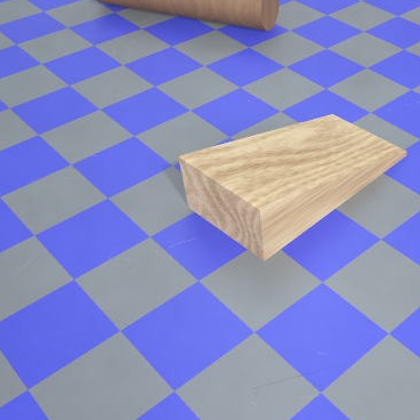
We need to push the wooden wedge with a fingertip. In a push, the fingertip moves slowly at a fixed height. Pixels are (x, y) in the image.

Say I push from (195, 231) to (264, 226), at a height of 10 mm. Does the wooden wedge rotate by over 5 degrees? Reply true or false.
true
